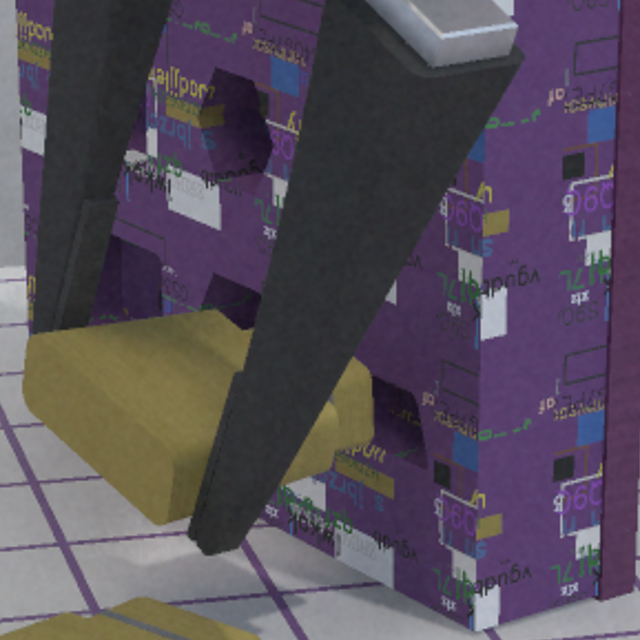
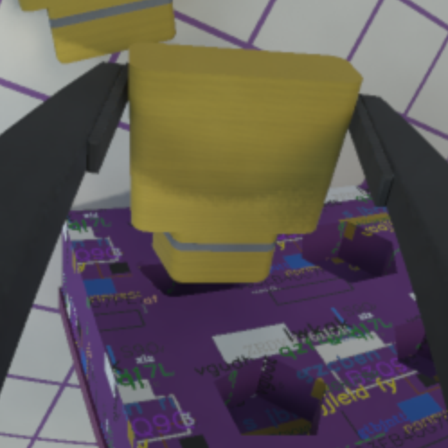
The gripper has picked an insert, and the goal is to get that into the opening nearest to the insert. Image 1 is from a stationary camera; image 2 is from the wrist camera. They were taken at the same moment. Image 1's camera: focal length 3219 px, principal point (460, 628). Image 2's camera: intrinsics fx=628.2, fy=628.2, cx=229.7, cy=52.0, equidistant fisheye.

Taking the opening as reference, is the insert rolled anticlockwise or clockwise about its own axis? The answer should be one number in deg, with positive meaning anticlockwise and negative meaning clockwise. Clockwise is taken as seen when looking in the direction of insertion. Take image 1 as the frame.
-13

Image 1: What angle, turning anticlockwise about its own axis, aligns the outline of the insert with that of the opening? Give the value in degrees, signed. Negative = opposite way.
13

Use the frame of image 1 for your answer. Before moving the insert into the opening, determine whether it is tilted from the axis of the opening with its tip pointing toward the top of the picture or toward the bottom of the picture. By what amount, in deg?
0°

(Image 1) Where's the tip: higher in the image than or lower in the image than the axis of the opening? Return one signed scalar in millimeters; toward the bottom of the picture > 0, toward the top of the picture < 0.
-9.3

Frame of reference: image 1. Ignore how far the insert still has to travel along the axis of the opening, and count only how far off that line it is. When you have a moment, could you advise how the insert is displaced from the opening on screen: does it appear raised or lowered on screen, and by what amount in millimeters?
Raised, 9.3 mm

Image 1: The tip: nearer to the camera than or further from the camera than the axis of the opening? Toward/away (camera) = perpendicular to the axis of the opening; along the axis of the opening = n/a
nearer

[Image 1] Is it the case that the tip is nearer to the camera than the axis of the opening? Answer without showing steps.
yes
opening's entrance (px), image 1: (376, 415)
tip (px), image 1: (332, 374)
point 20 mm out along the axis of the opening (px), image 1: (289, 436)
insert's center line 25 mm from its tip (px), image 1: (221, 400)
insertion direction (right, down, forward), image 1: [0.79, -0.23, 0.57]
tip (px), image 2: (216, 264)
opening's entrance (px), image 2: (200, 273)
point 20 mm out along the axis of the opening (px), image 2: (210, 210)
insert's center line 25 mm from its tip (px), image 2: (229, 176)
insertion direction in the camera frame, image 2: [-0.14, 0.94, 0.31]
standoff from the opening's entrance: 11.3 mm
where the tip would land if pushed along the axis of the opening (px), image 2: (210, 299)
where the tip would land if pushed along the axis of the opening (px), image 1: (381, 363)
